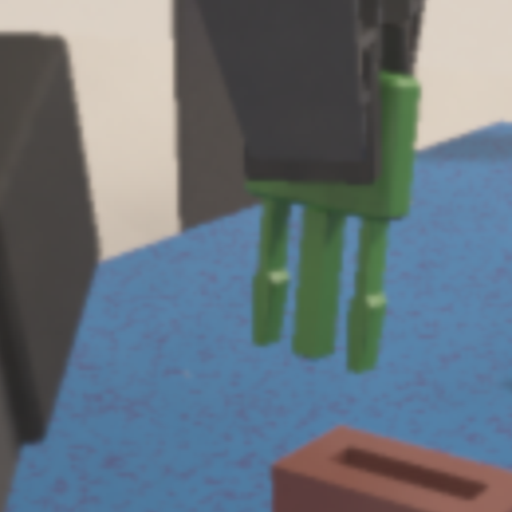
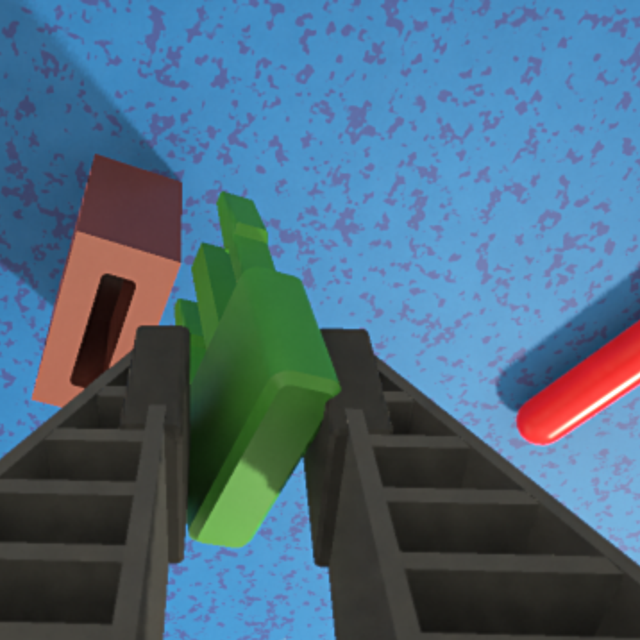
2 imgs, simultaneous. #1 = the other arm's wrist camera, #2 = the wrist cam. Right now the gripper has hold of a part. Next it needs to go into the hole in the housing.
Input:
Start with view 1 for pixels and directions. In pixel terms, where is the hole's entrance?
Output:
[407, 472]
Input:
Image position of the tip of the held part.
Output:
[312, 355]
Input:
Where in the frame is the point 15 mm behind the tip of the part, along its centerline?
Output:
[320, 260]
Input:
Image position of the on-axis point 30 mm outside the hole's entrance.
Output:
[409, 267]
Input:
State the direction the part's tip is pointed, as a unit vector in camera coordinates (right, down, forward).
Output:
[-0.09, 0.98, 0.18]
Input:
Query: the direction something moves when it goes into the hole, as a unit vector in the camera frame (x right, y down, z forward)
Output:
[-0.01, 0.97, 0.25]
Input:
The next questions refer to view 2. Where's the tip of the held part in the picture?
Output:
[211, 257]
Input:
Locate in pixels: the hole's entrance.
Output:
[101, 335]
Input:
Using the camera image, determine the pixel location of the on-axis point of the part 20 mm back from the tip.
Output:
[230, 339]
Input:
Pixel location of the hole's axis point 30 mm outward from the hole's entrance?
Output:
[84, 451]
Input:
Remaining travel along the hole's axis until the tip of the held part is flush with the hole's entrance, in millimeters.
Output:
8.9 mm
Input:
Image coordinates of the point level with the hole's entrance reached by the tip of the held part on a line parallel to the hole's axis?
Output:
[210, 230]
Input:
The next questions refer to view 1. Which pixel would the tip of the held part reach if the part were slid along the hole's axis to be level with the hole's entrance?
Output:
[313, 409]
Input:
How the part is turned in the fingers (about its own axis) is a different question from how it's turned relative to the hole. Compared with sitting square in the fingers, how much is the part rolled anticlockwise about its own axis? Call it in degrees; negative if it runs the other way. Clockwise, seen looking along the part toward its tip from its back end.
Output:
-20.5
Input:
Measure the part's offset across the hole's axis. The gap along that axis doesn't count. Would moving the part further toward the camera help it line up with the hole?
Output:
Yes
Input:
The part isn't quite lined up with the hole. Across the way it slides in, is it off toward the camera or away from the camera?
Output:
away
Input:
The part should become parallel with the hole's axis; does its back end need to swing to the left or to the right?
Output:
Left
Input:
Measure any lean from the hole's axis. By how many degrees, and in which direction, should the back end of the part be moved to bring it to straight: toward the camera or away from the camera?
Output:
4.4°, toward the camera
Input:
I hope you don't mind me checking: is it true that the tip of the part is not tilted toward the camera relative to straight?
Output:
No
